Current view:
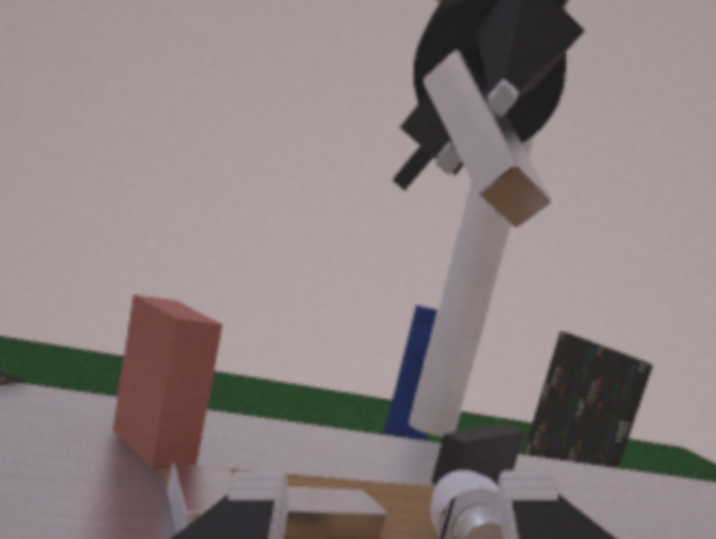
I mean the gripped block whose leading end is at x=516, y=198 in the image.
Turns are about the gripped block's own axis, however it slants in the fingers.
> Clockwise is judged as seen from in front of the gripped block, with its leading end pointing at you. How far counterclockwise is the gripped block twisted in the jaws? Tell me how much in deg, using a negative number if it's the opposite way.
-13
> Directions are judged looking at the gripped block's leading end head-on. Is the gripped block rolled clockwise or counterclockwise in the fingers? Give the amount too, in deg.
clockwise, 13 degrees
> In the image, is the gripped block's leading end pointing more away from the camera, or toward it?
toward
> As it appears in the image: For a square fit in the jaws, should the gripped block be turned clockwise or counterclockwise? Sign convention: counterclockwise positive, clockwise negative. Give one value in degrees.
13
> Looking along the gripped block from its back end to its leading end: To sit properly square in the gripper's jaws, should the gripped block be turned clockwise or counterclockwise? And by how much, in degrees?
clockwise, 13 degrees
